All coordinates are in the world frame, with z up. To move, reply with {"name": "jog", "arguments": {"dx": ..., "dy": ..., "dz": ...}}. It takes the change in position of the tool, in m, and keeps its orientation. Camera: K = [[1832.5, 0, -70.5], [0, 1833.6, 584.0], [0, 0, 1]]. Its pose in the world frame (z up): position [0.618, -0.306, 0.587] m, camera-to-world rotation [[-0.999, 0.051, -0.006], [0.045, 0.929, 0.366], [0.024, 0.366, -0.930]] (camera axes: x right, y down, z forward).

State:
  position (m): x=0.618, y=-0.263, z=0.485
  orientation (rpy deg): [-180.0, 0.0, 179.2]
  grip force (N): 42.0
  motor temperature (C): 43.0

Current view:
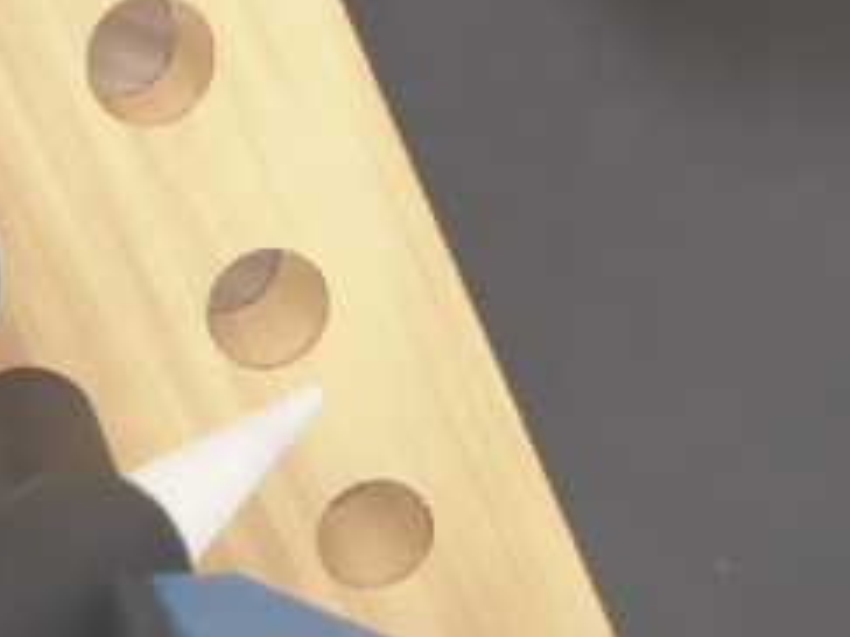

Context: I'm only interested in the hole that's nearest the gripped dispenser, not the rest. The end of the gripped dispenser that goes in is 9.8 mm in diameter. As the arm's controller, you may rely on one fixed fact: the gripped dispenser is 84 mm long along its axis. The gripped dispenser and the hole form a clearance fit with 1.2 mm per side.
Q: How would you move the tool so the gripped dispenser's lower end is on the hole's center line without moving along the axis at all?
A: {"name": "jog", "arguments": {"dx": -0.001, "dy": -0.002, "dz": 0.000}}
